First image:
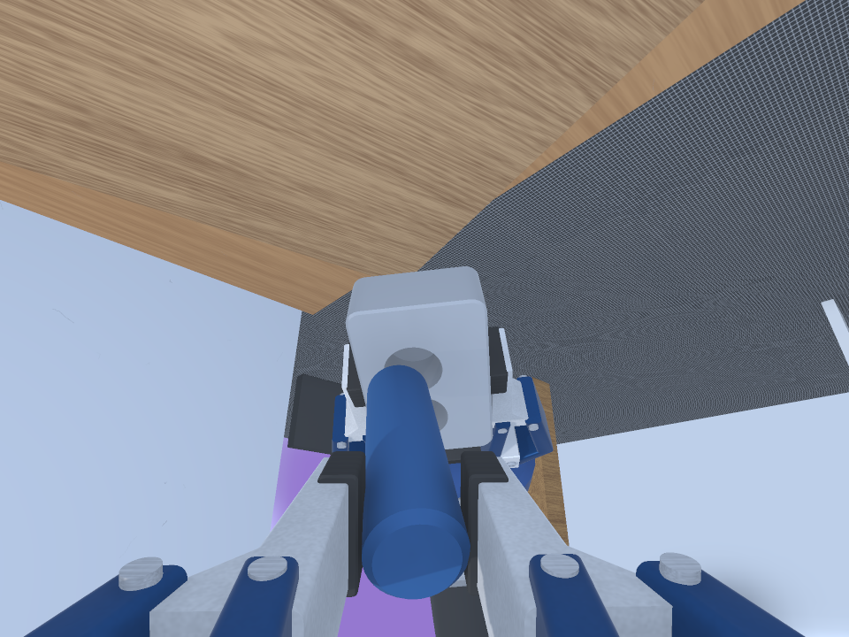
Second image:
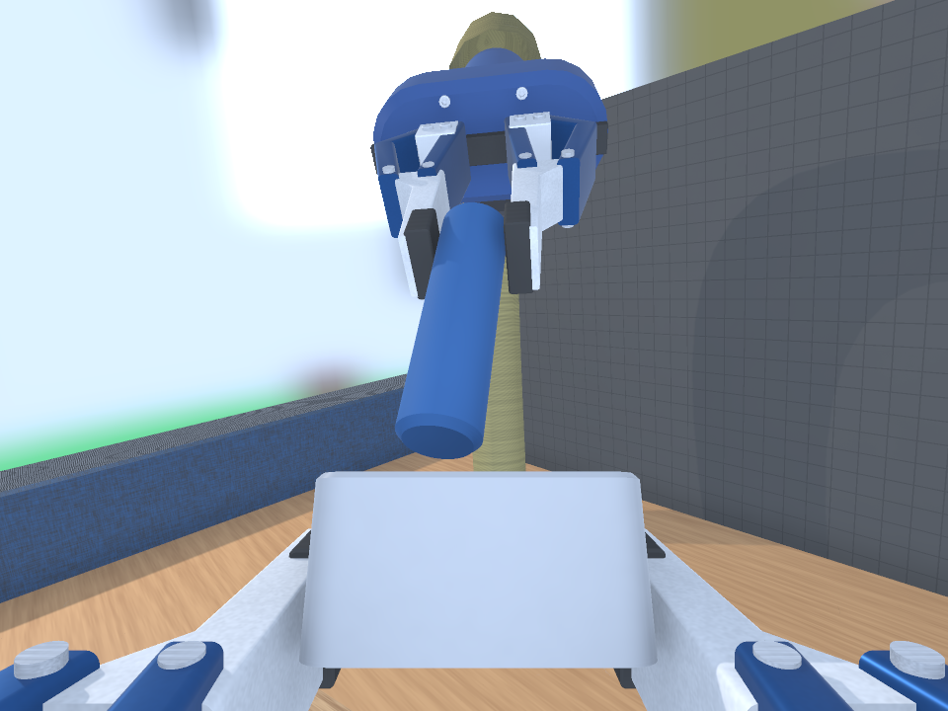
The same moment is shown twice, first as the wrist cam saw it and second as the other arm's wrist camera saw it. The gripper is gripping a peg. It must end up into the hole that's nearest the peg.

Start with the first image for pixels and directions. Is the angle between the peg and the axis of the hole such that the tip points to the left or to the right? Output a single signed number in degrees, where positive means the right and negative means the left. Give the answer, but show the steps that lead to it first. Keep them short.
Tip at (397, 391)
50 mm back along its center line: (407, 474)
If it were straight, that would be at (392, 520)
The difference has a component of 14.0 px to the right
At about 3.87 px/mm, that's 14.0 / 3.87 = 3.6 mm
Its back end leans asin(3.6 / 50) = 4° that way, so its tip points to the left
=> -4
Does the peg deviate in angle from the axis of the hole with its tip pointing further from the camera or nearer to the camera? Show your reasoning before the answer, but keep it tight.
If it were straight, the peg would be seen about 43° from end-on
It's seen about 25° from end-on
Its back end leans 43 - 25 = 18° nearer to the camera, so its tip points further from the camera
=> Further
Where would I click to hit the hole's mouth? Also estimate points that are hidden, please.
(413, 370)
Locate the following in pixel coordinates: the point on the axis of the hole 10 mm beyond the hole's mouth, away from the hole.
(413, 388)
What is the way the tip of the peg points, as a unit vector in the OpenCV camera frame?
[-0.10, -0.27, 0.96]
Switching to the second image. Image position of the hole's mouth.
(459, 491)
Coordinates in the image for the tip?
(437, 443)
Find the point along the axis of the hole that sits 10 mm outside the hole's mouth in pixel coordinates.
(460, 448)
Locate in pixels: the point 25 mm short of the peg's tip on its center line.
(452, 358)
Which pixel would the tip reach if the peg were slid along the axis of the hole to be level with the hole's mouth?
(436, 492)
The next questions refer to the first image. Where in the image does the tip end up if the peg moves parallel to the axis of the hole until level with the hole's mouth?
(398, 370)
